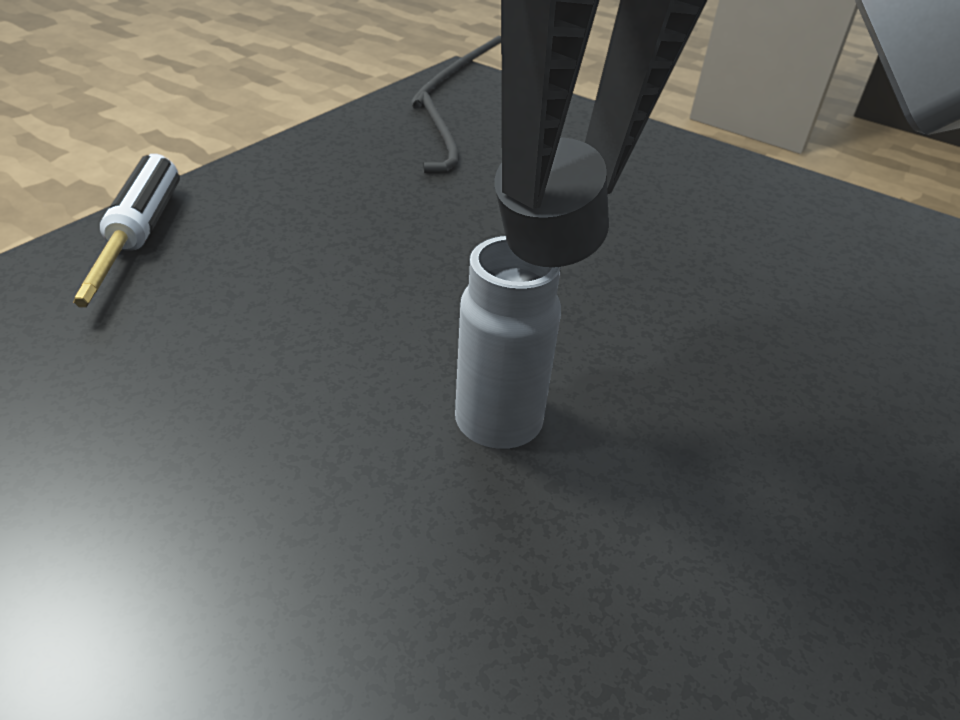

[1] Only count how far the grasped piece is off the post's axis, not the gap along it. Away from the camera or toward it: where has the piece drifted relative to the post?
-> Away from it
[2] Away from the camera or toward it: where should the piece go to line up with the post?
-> Toward it
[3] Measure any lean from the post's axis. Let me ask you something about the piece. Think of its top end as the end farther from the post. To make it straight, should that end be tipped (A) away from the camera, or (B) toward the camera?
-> A
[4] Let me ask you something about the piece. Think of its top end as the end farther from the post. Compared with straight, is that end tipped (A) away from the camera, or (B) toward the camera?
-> B
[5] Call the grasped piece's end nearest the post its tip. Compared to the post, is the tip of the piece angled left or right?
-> Right.
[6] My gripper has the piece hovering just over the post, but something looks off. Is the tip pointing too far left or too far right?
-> Too far right.
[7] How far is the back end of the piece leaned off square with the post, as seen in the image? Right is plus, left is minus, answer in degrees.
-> -11.3°
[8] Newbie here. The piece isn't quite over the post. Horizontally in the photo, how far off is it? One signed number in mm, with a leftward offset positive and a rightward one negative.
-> -12.2 mm
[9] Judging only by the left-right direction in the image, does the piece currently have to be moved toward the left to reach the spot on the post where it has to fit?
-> Yes
